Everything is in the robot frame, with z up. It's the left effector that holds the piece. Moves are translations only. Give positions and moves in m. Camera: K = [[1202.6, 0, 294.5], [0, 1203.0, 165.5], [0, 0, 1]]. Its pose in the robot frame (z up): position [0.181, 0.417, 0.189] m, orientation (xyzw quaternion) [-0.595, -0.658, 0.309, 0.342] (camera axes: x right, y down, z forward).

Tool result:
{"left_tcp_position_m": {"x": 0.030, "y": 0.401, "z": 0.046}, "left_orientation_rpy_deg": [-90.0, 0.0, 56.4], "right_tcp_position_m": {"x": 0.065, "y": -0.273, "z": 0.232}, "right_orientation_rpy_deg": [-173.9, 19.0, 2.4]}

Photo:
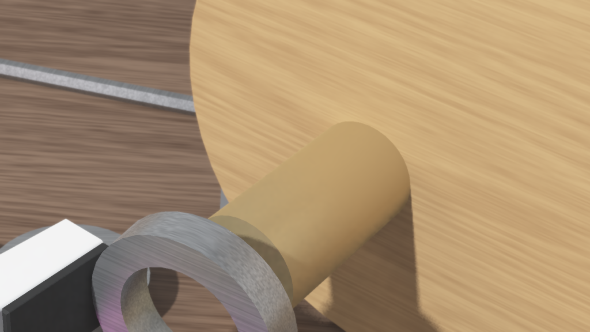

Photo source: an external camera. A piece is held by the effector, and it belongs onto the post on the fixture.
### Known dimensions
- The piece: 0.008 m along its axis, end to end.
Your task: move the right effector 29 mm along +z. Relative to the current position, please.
{"x": 0.000, "y": 0.000, "z": 0.029}
